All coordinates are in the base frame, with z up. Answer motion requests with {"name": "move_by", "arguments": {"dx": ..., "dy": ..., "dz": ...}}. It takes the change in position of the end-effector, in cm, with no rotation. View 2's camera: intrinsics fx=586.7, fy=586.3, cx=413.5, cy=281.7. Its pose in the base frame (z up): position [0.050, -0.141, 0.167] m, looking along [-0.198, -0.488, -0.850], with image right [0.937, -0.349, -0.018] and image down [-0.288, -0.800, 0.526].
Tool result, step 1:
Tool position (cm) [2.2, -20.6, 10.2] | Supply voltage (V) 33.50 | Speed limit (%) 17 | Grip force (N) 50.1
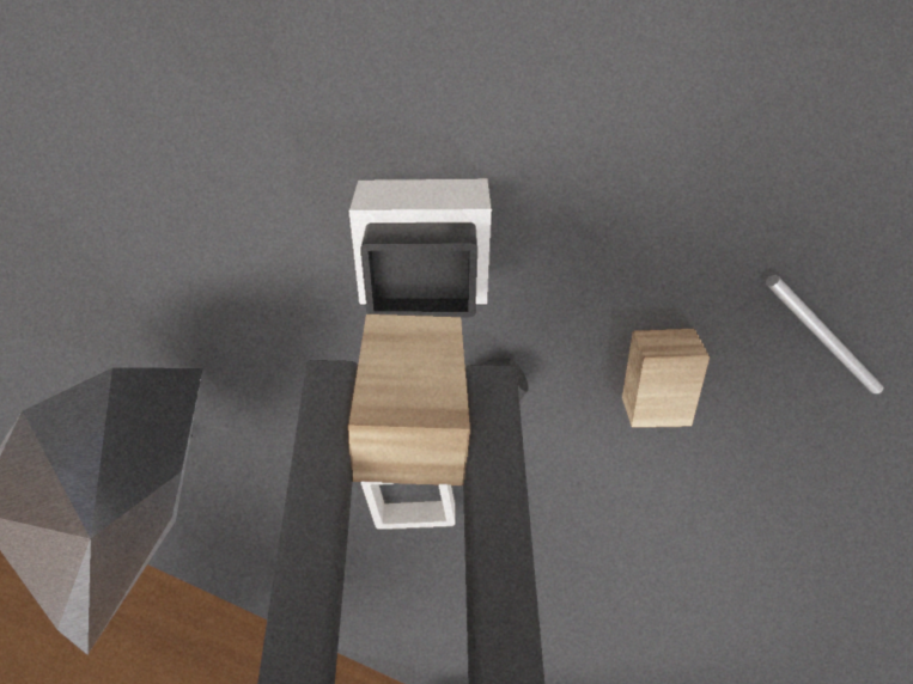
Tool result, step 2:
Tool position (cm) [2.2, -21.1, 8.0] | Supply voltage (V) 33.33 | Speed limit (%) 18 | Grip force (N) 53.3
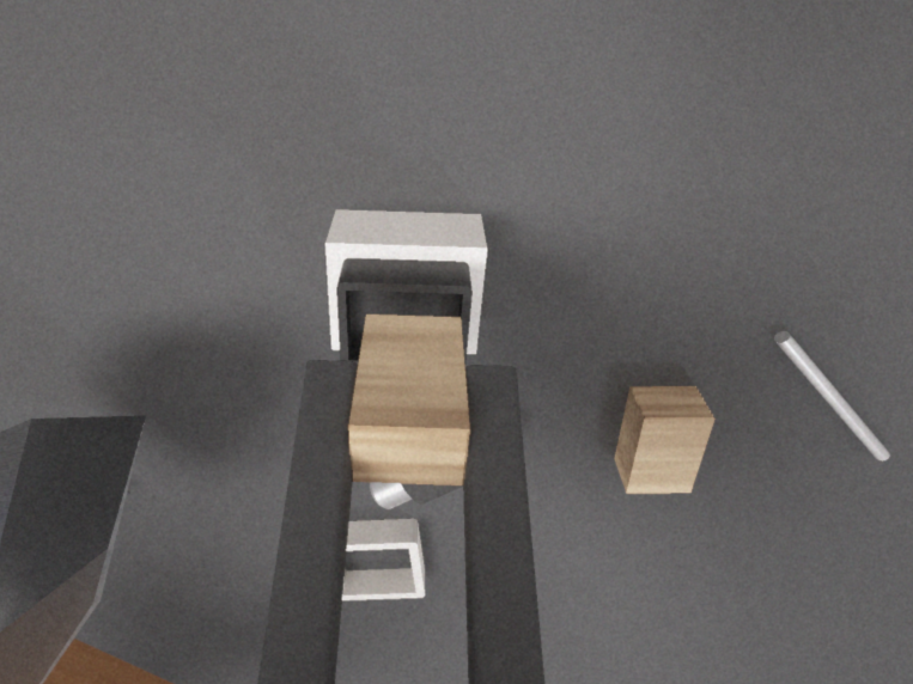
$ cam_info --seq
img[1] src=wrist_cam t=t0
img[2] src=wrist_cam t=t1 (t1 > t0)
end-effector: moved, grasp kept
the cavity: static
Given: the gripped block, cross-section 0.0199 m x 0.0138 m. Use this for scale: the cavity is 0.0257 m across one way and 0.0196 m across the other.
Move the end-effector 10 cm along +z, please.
{"name": "move_by", "arguments": {"dx": 0.0, "dy": 0.0, "dz": 10.0}}

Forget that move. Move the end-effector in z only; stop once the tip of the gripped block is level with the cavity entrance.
{"name": "move_by", "arguments": {"dx": 0.0, "dy": 0.0, "dz": -0.6}}
